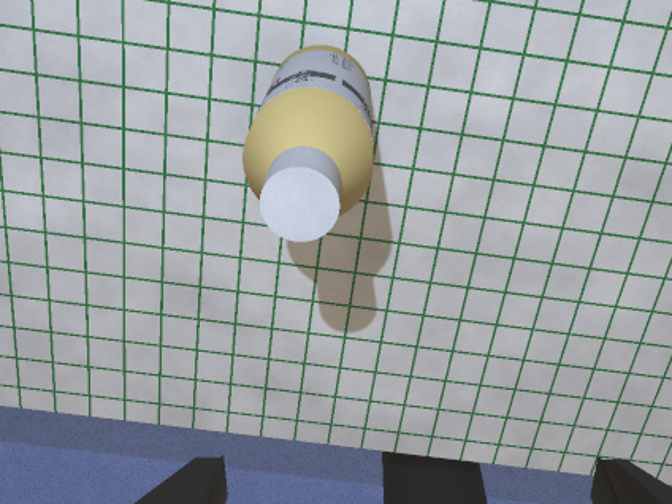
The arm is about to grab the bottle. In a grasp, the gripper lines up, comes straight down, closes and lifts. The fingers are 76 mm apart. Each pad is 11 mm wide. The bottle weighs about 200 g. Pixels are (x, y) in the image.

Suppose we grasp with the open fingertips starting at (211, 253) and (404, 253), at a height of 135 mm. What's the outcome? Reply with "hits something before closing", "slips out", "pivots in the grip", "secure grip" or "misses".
misses
